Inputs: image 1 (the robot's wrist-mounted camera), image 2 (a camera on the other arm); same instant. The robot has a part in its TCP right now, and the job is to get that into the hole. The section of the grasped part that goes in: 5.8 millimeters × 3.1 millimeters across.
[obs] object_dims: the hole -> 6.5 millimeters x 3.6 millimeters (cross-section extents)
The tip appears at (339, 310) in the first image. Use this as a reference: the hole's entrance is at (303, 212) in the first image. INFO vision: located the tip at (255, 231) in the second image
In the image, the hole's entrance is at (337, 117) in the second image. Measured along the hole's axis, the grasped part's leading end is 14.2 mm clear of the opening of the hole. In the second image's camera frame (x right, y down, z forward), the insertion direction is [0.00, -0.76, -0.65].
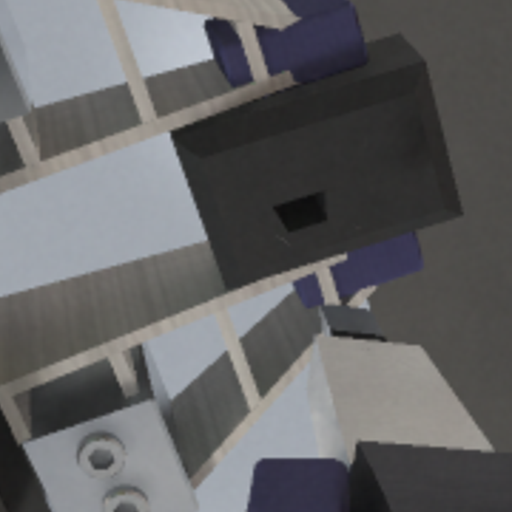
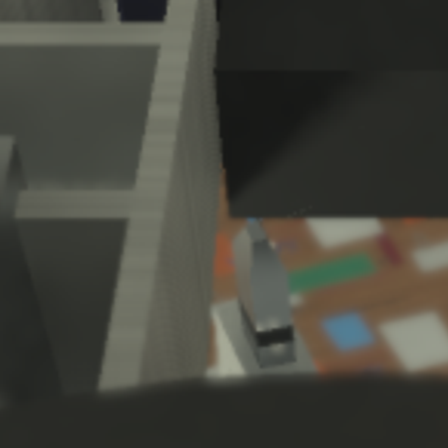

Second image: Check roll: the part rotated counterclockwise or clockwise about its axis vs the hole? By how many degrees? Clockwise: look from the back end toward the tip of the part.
26 deg clockwise
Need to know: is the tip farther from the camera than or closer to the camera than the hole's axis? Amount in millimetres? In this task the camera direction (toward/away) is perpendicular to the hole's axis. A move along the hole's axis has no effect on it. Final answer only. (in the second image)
1 mm farther
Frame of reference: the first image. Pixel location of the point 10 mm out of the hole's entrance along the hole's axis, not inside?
(315, 241)
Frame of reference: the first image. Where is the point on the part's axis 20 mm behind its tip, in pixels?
(369, 382)
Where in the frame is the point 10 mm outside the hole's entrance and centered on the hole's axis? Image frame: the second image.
(338, 199)
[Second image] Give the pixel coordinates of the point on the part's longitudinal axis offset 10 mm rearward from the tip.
(263, 302)
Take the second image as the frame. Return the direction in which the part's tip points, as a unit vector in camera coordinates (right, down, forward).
[-0.02, -0.76, -0.65]
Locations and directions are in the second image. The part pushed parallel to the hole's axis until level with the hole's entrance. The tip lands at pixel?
(246, 116)
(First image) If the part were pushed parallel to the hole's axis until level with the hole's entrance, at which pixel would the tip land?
(320, 265)
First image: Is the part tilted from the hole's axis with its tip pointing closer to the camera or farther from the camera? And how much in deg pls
1 deg farther
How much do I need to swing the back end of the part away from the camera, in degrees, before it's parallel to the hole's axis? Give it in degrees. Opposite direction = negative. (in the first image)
1
